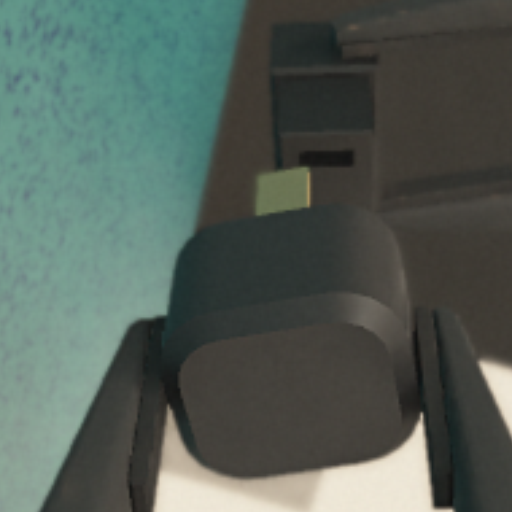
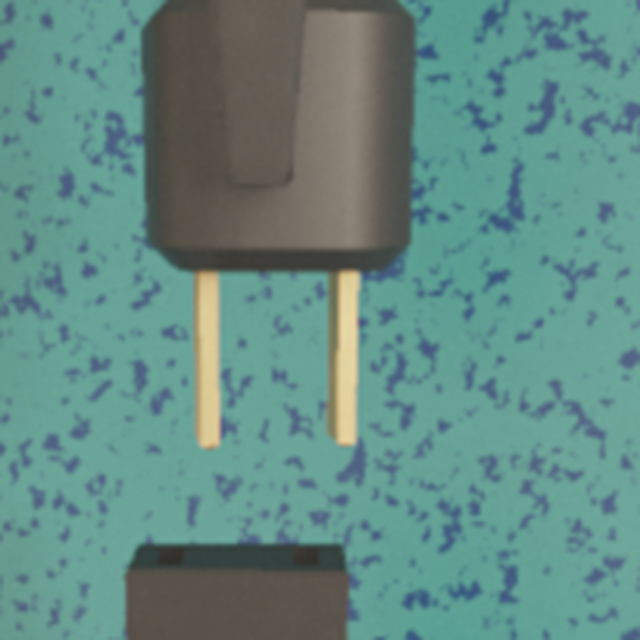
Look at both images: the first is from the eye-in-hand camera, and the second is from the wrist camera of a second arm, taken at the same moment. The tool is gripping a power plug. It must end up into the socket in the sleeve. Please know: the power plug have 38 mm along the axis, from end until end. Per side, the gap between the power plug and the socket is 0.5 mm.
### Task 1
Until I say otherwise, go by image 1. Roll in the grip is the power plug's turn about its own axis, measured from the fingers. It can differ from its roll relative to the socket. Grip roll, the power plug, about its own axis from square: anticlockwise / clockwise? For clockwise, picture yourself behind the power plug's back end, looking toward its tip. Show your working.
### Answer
Across its tip, its midline runs from (269, 222) to (318, 214)
Square in the fingers, that would run from (269, 219) to (319, 217)
So it's rolled about 9° anticlockwise
=> Anticlockwise

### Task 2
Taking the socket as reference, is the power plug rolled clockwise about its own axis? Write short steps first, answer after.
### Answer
Across its tip, its midline runs from (269, 222) to (318, 214)
Matched to the socket, that would run from (269, 219) to (319, 217)
So it's rolled about 9° anticlockwise
=> No

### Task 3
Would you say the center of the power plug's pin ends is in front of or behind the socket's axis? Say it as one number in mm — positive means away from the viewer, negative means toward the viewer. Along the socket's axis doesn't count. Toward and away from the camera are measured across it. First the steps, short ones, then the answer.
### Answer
Image 1: tip at (294, 218), socket at (328, 201)
Image 2: tip at (273, 443), socket at (238, 556)
Let g be the gap along the axis, d the offset away from image 1's camera, and s the offset to the right in image 1
s ≈ -4.4 mm
In image 1 it looks 2.0 mm out along the axis: 0.49 g + 0.87 d + 0.02 s = 2.0
In image 2 it looks 10.6 mm out along the axis: 0.98 g + 0.01 d - 0.22 s = 10.6
Solving: g = 9.9 mm, d = -3.2 mm
=> -3.2
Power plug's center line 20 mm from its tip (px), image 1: (293, 305)
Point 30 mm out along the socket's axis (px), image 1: (331, 328)
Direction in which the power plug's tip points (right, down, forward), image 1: [-0.01, -0.56, 0.83]
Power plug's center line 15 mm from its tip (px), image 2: (273, 278)
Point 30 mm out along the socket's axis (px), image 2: (236, 220)
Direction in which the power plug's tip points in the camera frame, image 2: [0.00, 0.95, 0.32]
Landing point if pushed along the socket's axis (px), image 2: (273, 546)
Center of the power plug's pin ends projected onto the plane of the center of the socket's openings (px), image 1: (294, 181)
